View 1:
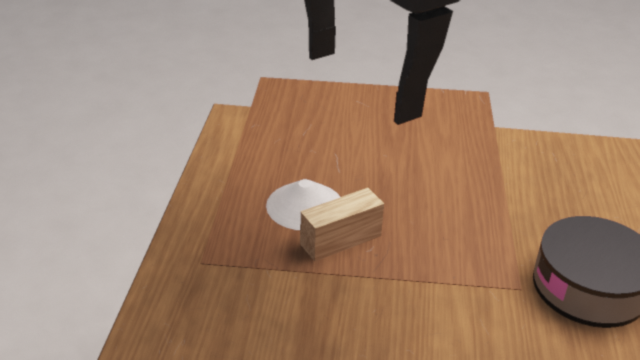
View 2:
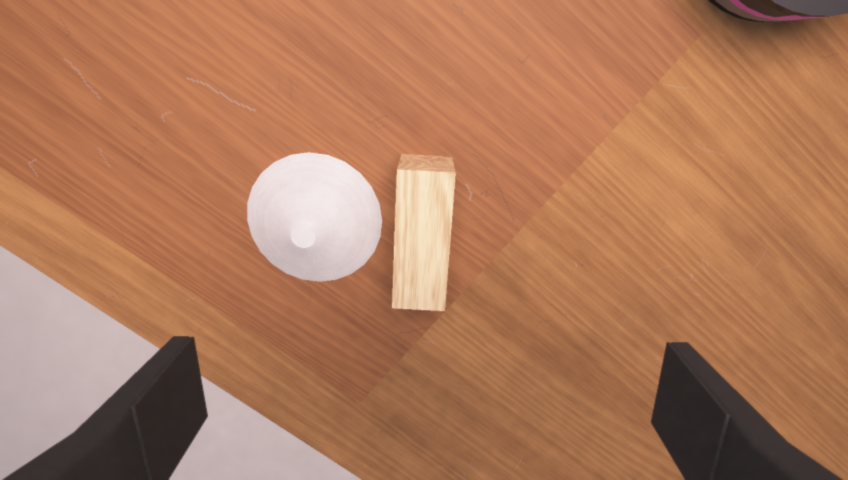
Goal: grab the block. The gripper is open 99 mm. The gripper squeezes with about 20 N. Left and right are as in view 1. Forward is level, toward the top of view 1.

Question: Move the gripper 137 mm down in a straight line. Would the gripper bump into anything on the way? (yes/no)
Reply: yes
